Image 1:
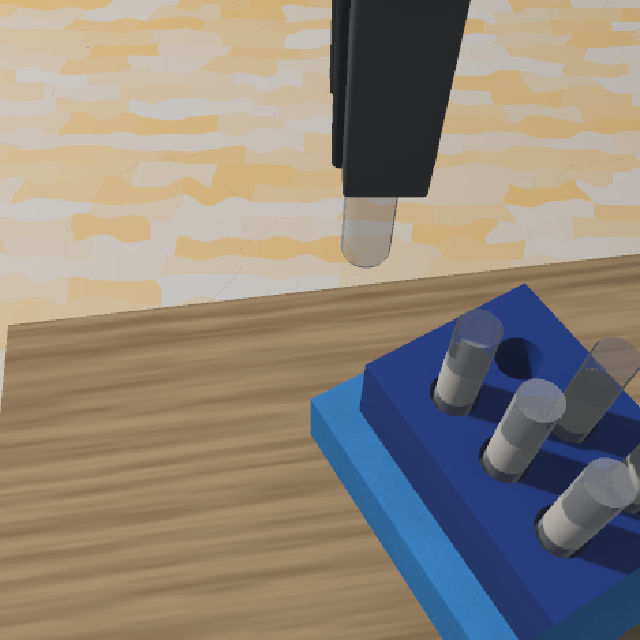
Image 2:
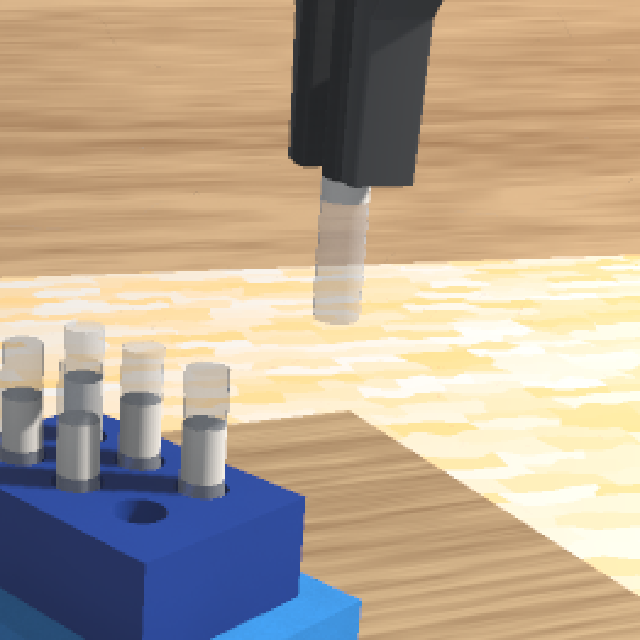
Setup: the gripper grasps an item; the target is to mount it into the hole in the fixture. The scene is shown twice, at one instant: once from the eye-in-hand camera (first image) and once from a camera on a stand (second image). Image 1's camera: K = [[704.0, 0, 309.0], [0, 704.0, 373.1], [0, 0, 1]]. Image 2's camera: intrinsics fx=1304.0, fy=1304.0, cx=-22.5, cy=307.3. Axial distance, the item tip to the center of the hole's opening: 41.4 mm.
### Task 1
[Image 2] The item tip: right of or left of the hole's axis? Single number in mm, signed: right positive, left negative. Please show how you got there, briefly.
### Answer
Tip at (335, 318), hole at (139, 511)
Gap along the axis ≈ 41.4 mm
Pushed straight in, it lands at (320, 498)
Its miss has a component of 180.3 px right
Scale that way ≈ 4.69 px/mm
Offset = 180.3 / 4.69 = 38.4 mm
So: 38.4
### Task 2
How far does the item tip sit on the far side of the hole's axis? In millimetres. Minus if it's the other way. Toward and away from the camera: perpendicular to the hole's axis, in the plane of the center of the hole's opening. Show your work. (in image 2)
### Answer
Image 2: tip at (335, 318), hole at (139, 511)
Image 1: tip at (365, 250), hole at (519, 358)
Let g be the gap along the axis, d the offset away from image 2's camera, and s the offset to the right in image 2
s ≈ 38.5 mm
In image 2 it looks 42.5 mm out along the axis: 0.9 g + 0.43 d - 0.03 s = 42.5
In image 1 it looks 6.9 mm out along the axis: 0.58 g - 0.81 d - 0.14 s = 6.9
Solving: g = 41.5 mm, d = 14.6 mm
So: 14.6
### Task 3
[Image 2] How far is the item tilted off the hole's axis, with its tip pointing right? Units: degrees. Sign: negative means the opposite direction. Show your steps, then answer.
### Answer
Tip at (335, 318)
20 mm back along its center line: (342, 226)
If it were straight, that would be at (342, 225)
The difference has a component of 0.1 px left
At about 5.01 px/mm, that's 0.1 / 5.01 = 0.0 mm
Its upper end leans asin(0.0 / 20) = 0° that way
So: 0
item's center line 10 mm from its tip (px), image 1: (368, 214)
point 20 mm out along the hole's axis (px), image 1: (542, 311)
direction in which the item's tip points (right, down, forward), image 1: [0.00, 0.51, 0.86]
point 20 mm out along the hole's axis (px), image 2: (142, 424)
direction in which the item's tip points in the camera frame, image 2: [0.00, 0.96, 0.30]
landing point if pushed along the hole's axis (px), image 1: (353, 360)
